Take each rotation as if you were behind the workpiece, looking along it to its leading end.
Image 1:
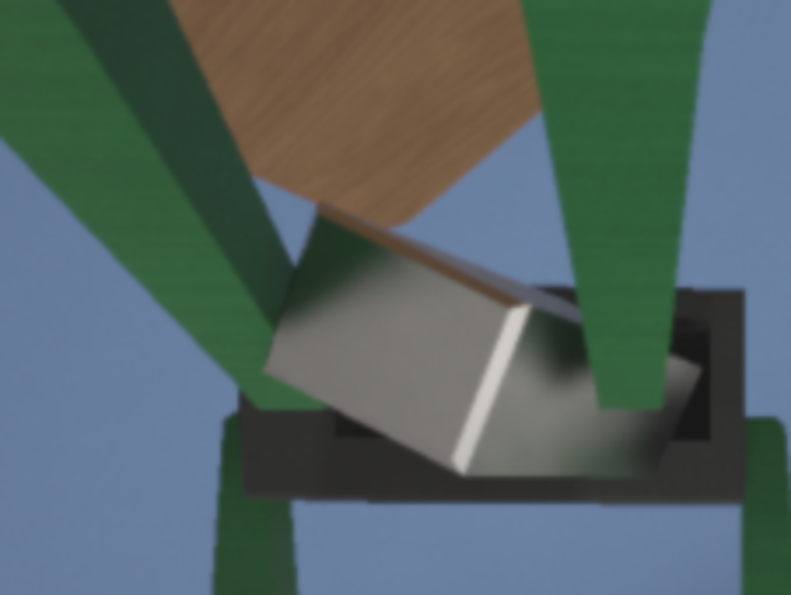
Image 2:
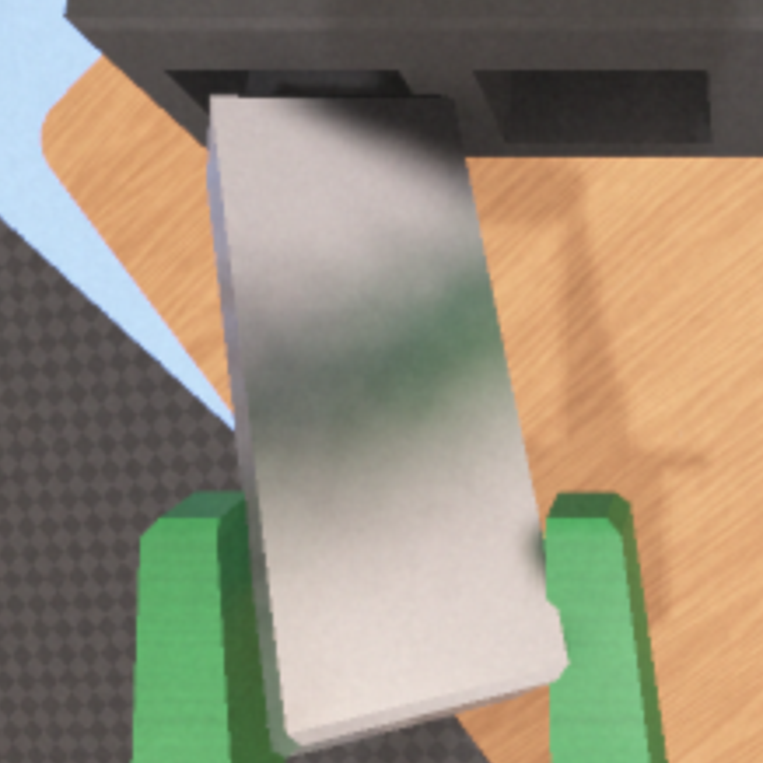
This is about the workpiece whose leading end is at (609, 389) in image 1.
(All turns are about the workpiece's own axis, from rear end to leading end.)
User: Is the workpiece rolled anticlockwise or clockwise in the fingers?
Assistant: clockwise
